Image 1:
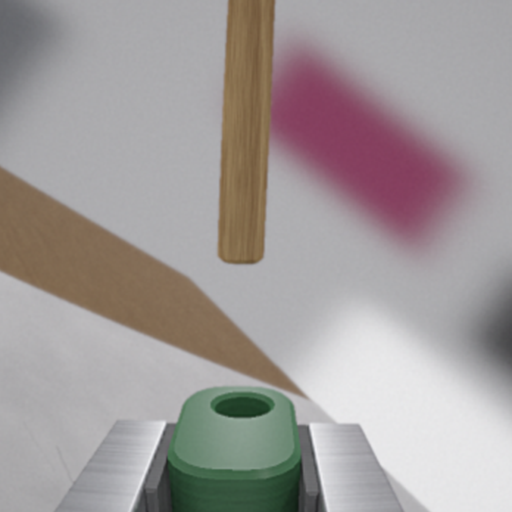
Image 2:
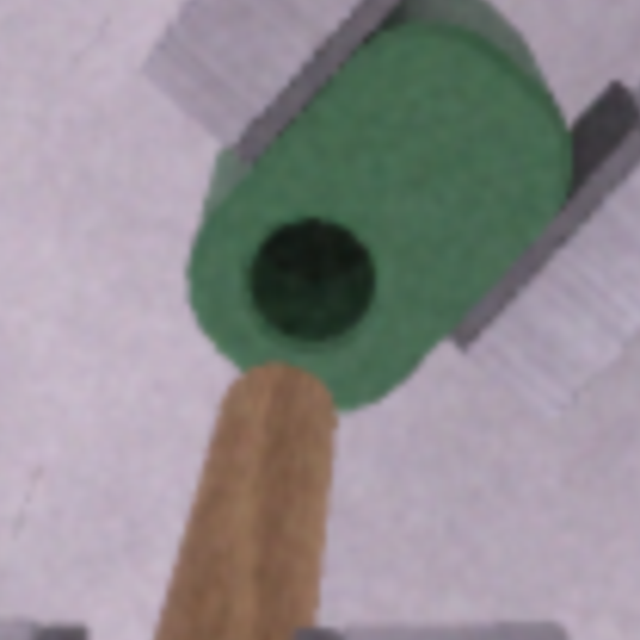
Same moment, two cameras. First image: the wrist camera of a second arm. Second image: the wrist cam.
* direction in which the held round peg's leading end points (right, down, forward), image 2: [0.06, -0.10, 0.99]
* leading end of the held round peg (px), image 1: (240, 261)
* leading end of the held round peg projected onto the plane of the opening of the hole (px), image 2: (287, 318)
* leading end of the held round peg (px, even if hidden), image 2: (278, 418)
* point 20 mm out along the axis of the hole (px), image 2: (308, 355)
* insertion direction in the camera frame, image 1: [0.00, 0.98, 0.20]
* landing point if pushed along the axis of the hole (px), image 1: (240, 396)

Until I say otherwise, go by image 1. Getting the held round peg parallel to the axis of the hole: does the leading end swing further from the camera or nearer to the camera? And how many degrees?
0°

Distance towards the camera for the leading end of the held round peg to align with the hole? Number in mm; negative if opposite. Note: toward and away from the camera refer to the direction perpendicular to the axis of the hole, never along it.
+3.5

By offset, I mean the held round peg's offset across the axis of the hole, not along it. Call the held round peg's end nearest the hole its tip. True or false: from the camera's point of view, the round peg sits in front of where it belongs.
False

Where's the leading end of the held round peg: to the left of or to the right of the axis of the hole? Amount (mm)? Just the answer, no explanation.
0.3 mm left

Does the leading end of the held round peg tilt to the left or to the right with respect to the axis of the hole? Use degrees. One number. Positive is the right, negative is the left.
-2

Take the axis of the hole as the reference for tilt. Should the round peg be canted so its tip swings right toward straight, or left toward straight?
Right
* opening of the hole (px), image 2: (312, 283)
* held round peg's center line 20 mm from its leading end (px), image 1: (245, 146)
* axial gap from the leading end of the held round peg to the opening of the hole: 25.4 mm
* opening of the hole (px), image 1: (242, 404)
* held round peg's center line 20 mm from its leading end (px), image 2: (260, 510)
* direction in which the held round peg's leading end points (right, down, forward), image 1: [-0.04, 0.98, 0.20]
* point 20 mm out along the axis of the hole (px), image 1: (242, 296)

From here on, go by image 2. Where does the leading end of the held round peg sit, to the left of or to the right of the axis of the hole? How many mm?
1.8 mm left
